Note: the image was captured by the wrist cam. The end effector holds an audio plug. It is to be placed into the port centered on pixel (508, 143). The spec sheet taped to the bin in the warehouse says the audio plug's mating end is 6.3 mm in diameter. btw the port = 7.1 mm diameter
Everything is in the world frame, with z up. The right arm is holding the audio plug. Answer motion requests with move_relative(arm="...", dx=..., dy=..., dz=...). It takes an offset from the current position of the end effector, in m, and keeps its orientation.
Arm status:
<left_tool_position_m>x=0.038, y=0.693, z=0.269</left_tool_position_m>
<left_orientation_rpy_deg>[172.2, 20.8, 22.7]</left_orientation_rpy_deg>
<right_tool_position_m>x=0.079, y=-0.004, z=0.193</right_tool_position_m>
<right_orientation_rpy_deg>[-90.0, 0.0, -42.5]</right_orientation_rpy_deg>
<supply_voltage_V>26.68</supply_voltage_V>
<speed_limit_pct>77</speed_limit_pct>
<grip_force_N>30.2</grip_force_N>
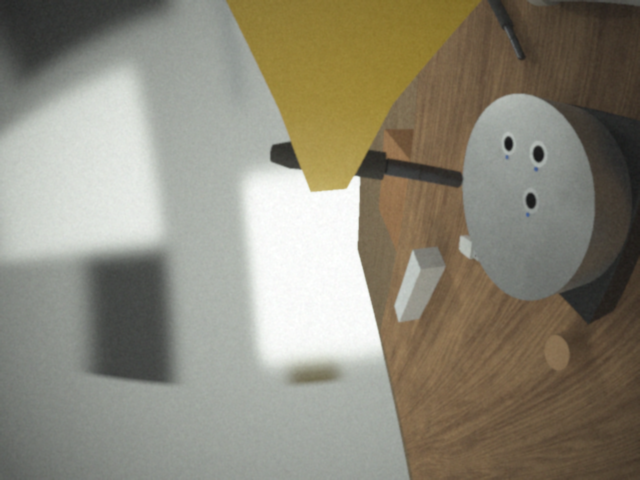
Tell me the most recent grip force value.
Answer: 30.2 N
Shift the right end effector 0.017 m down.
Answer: move_relative(arm="right", dx=0.000, dy=0.000, dz=-0.017)
